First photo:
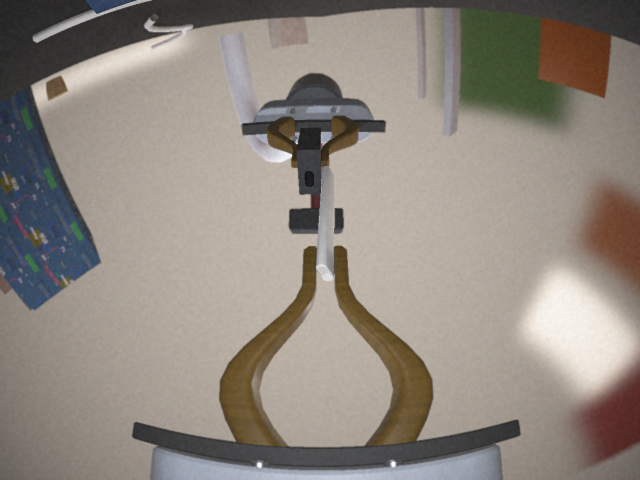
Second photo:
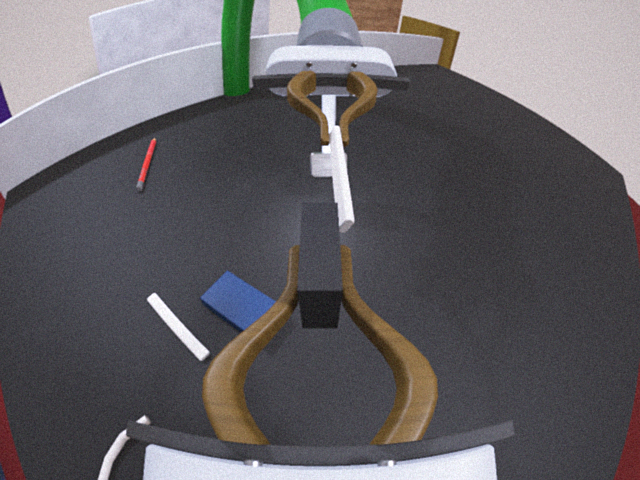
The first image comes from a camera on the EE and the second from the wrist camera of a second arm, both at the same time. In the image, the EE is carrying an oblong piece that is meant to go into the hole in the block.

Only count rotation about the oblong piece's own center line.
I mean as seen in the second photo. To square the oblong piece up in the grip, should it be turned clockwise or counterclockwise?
counterclockwise

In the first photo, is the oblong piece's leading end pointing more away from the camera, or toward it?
away

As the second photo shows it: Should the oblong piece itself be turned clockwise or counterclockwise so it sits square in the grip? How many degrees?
counterclockwise, 26.5 degrees

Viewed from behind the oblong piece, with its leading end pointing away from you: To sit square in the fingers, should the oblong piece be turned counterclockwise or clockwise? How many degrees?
clockwise, 26.5 degrees
